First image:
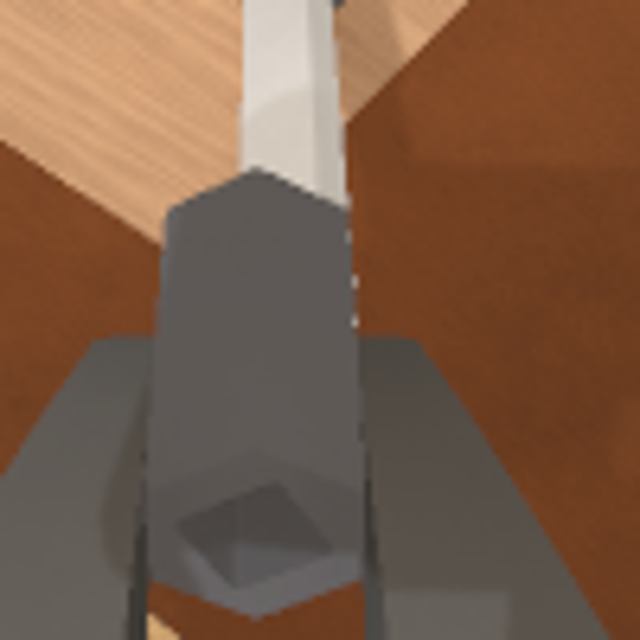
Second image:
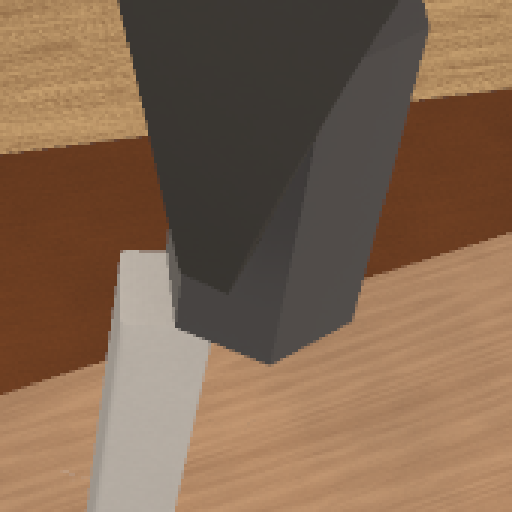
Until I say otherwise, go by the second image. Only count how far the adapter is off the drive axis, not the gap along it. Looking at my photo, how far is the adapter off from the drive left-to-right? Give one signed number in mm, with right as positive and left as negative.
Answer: +8.8 mm

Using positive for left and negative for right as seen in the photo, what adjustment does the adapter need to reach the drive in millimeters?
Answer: +8.8 mm

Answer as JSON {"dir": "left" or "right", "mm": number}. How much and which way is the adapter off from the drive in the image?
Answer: {"dir": "right", "mm": 8.8}

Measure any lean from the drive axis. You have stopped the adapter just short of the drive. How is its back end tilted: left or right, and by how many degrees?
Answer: Left, 2°

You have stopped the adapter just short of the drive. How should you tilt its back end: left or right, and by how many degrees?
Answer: Right, 2°

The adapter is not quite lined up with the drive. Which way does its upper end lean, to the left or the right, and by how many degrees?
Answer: To the left, 2°

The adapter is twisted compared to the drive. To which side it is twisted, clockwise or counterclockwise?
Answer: Counterclockwise
